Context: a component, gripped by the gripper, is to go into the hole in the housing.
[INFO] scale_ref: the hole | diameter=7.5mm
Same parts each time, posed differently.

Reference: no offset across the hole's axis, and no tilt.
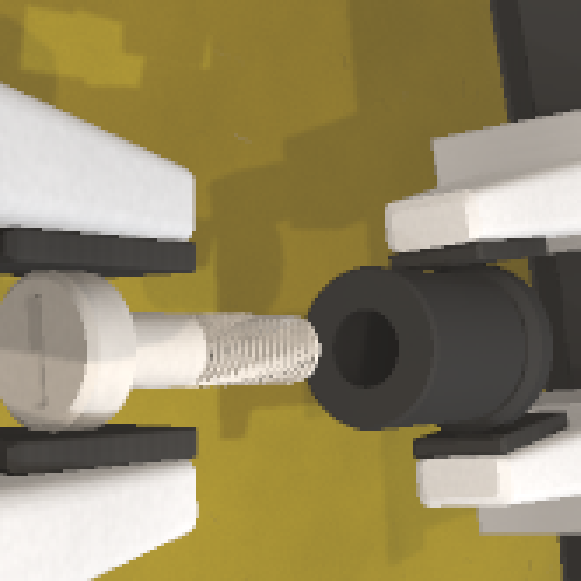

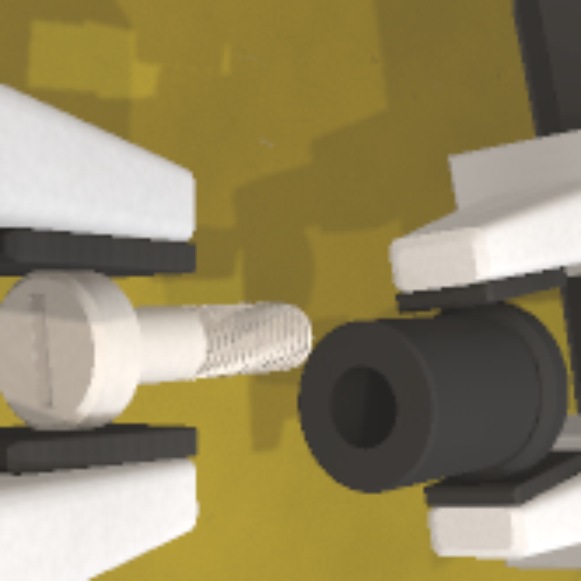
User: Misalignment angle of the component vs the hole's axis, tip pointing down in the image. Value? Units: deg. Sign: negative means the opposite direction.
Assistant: -0.4
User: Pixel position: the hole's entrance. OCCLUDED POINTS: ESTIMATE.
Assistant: (362, 407)

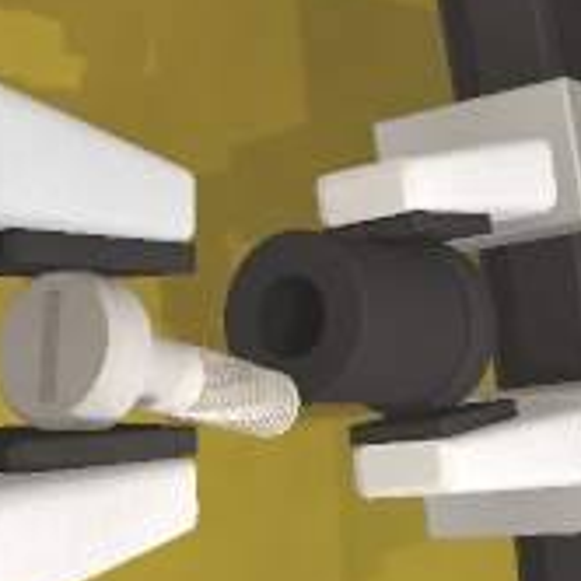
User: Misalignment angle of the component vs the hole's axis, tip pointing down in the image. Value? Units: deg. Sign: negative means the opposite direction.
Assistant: 8.3
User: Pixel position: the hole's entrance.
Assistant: (290, 316)

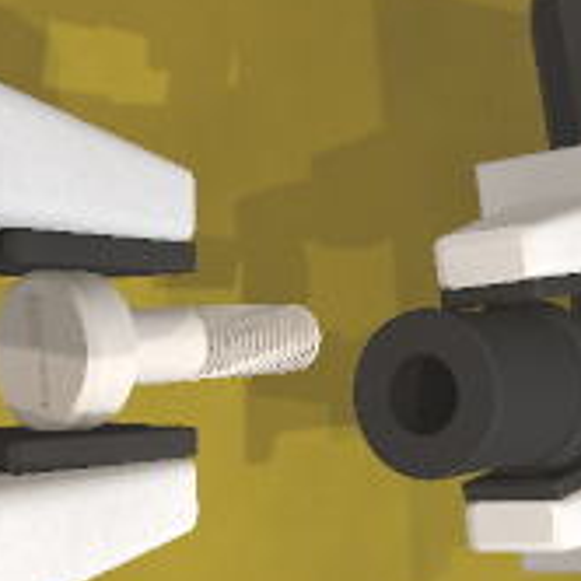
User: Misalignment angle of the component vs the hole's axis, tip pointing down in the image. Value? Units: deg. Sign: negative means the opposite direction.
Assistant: -2.0
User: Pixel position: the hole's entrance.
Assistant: (422, 394)

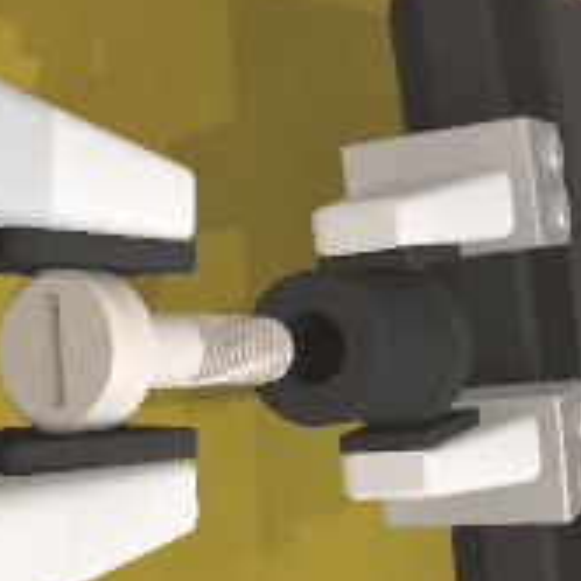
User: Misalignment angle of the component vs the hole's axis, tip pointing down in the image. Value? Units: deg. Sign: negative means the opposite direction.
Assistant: 0.1
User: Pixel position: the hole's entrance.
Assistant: (311, 348)

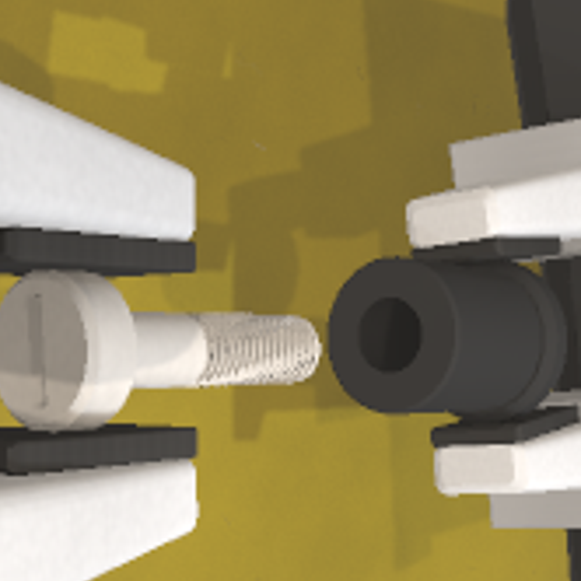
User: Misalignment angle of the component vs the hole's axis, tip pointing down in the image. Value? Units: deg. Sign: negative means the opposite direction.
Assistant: -1.4
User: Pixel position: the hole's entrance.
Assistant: (389, 335)

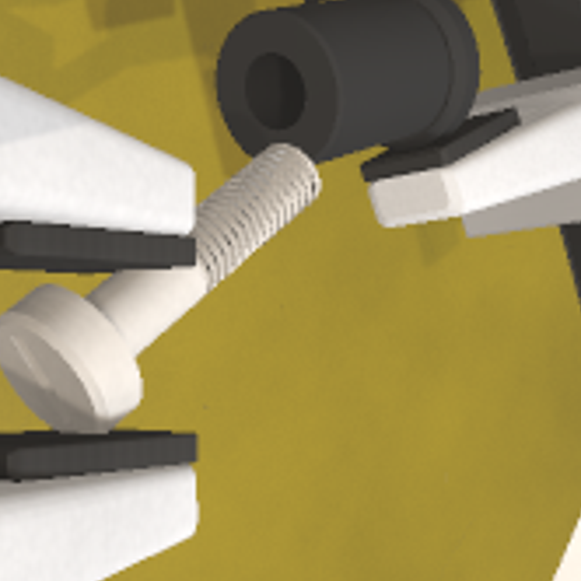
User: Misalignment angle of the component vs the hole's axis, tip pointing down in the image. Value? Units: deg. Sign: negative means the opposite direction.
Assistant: -17.3
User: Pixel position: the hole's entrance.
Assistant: (274, 91)

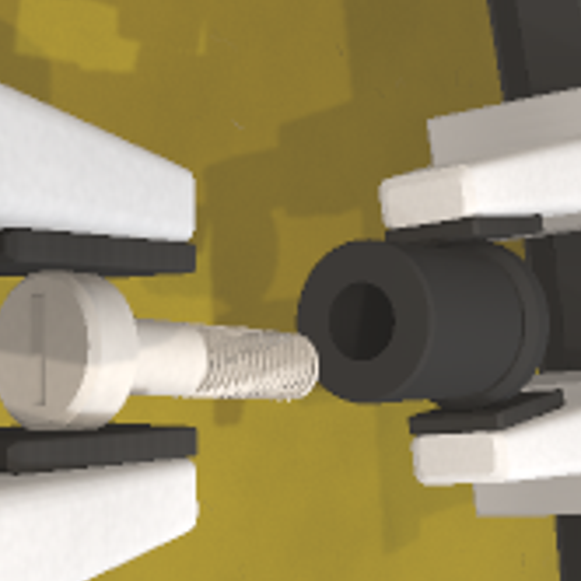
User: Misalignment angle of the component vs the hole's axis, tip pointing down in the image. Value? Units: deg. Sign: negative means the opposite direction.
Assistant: 3.1
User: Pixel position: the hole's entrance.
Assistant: (361, 321)
